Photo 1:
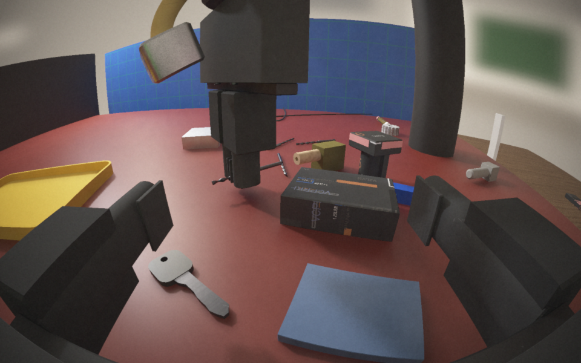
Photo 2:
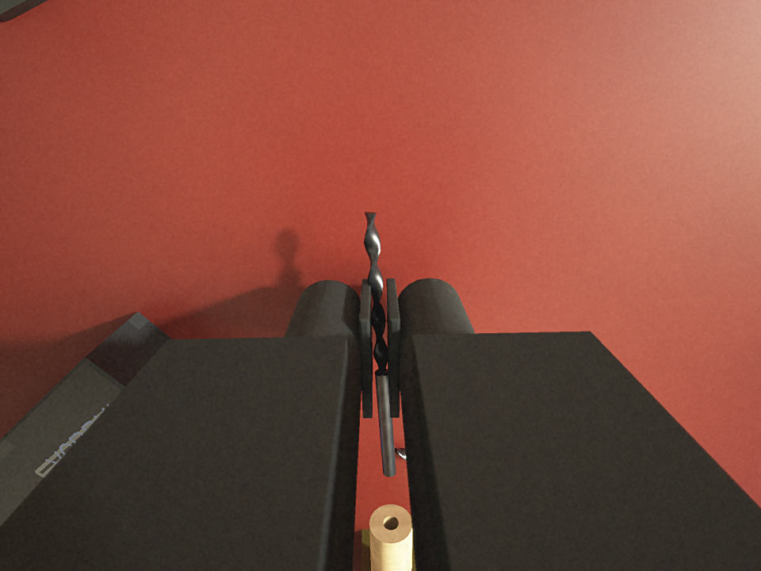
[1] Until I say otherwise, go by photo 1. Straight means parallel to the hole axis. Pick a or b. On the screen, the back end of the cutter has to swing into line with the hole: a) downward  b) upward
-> b
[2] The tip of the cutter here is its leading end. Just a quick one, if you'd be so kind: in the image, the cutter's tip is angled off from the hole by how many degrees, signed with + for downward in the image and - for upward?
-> -4°
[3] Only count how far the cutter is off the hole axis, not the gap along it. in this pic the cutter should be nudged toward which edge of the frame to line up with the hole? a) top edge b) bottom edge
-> a
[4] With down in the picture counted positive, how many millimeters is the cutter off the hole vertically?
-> 0.7 mm
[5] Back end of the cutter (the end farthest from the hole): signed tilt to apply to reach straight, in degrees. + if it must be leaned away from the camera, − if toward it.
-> 2°
